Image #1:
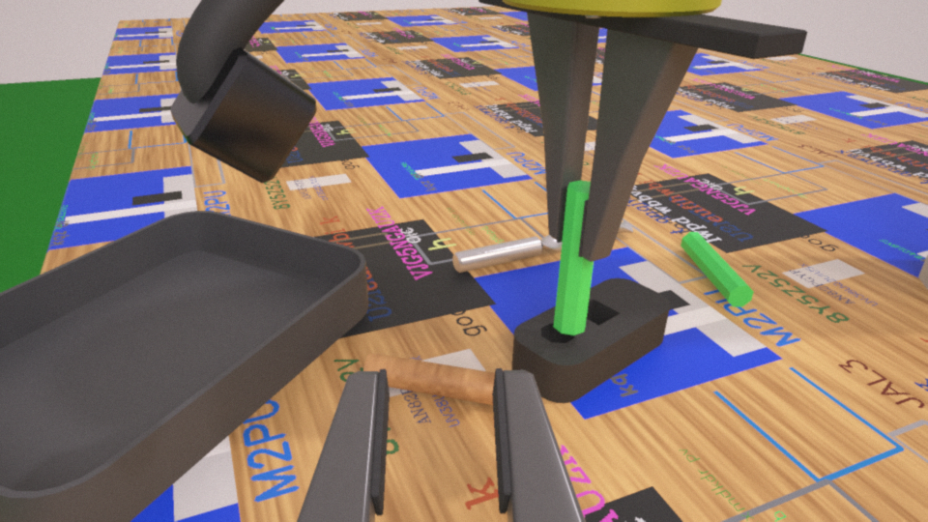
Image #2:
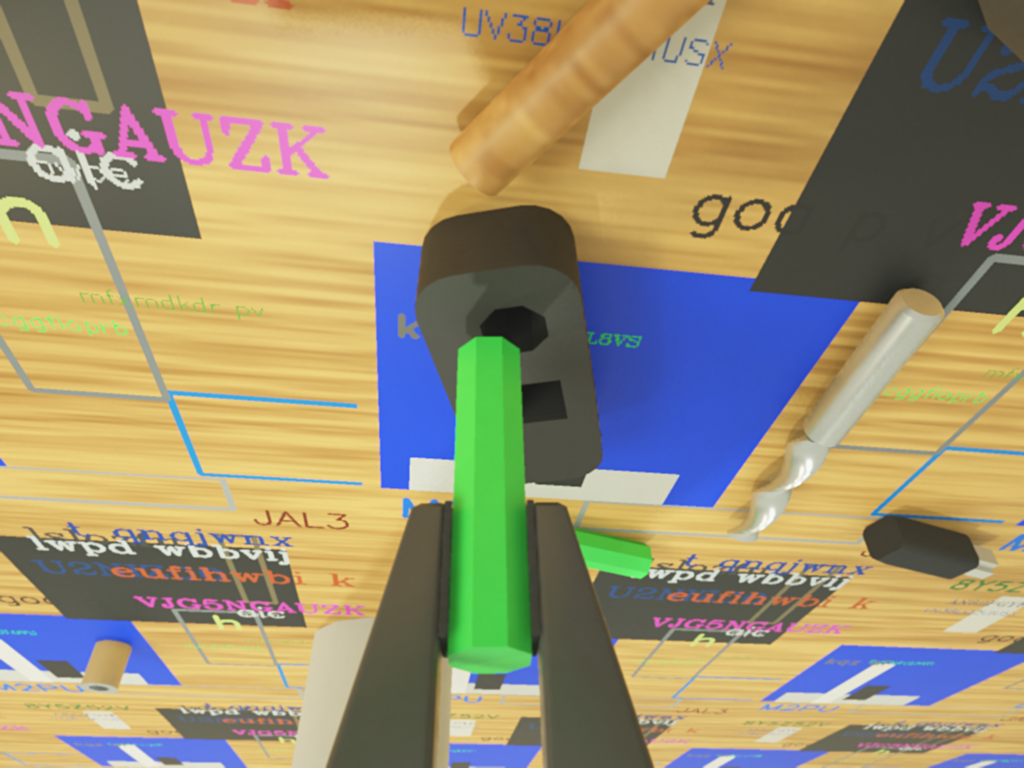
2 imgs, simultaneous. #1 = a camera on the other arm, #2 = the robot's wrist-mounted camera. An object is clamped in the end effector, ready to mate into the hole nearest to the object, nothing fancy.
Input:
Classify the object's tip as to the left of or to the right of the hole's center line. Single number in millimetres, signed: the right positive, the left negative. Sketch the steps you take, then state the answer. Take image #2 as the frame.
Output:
Leading end at (489, 357), hole at (514, 330)
Gap along the axis ≈ 6.7 mm
Pushed straight in, it lands at (489, 335)
Its miss has a component of 25.0 px to the left
Scale that way ≈ 4.56 px/mm
Offset = 25.0 / 4.56 = 5.5 mm
Answer: -5.5
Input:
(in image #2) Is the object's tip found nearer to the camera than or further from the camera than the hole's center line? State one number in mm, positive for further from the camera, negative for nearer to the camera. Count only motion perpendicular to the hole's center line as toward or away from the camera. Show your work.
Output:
Image #2: leading end at (489, 357), hole at (514, 330)
Image #1: leading end at (569, 325), hole at (557, 333)
Let g be the gap along the axis, d the offset away from image #2's camera, and s the offset to the right in image #2
s ≈ -5.5 mm
In image #2 it looks 5.6 mm out along the axis: 0.72 g + 0.7 d + 0.02 s = 5.6
In image #1 it looks 4.6 mm across the axis (right is positive): 0.76 d - 0.65 s = 4.6
Solving: g = 6.6 mm, d = 1.3 mm
Answer: 1.3
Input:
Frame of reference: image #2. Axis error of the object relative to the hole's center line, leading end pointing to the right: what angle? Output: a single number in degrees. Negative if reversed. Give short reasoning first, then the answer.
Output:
Leading end at (489, 357)
50 mm back along its center line: (489, 581)
If it were straight, that would be at (485, 580)
The difference has a component of 3.9 px to the right
At about 5.99 px/mm, that's 3.9 / 5.99 = 0.7 mm
Its rear end leans asin(0.7 / 50) = 1° that way, so its leading end points to the left
Answer: -1
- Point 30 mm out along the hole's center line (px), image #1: (564, 273)
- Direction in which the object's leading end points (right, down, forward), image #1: [-0.02, 0.88, 0.47]
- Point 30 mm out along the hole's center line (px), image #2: (516, 443)
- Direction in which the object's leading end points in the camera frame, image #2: [-0.02, -0.77, 0.63]
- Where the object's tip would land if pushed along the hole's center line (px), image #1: (568, 338)
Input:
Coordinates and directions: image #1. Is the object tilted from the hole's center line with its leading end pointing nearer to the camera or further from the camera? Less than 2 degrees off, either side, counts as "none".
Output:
none
